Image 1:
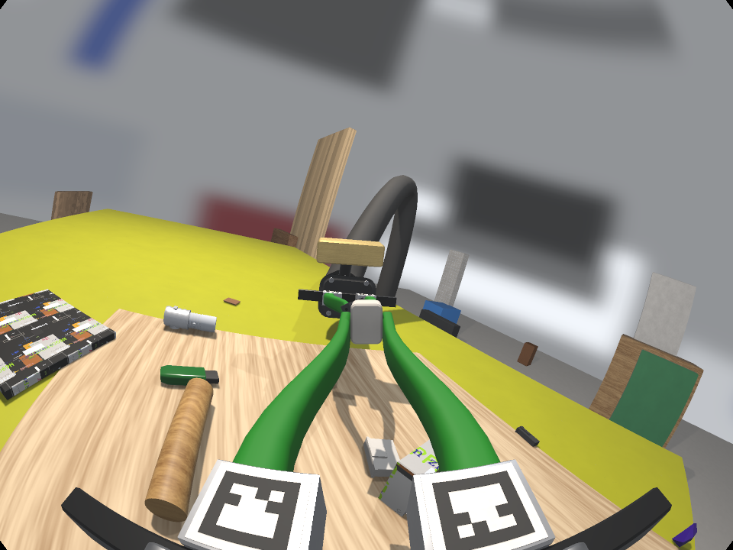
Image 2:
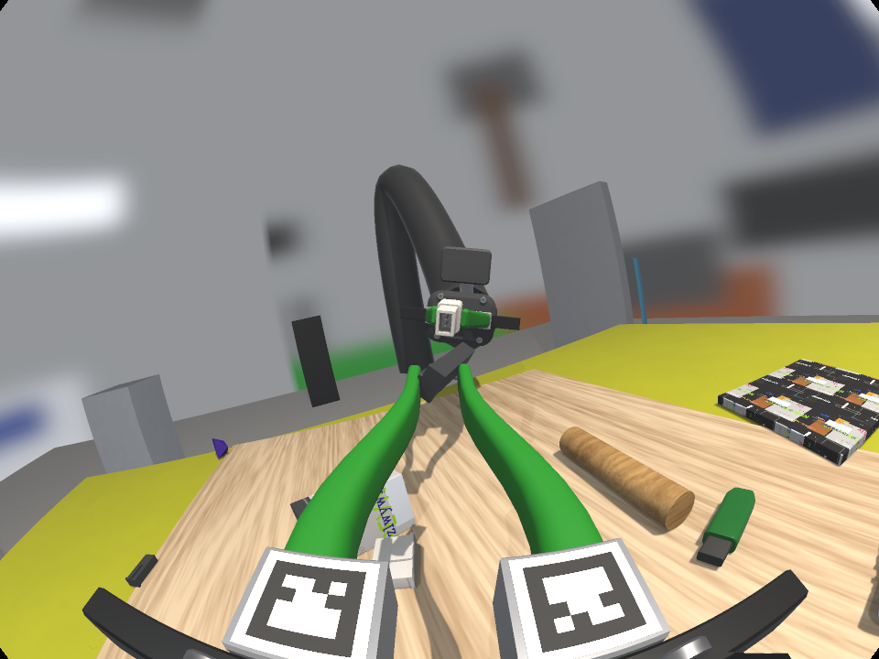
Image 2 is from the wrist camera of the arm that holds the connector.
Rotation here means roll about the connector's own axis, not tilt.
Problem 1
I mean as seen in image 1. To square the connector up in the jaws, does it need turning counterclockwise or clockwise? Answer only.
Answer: clockwise
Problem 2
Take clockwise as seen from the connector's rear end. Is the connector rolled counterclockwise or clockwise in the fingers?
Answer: clockwise
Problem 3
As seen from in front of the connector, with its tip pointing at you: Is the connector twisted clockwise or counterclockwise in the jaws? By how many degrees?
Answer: counterclockwise, 30 degrees
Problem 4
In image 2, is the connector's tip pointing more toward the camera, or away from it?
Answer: away
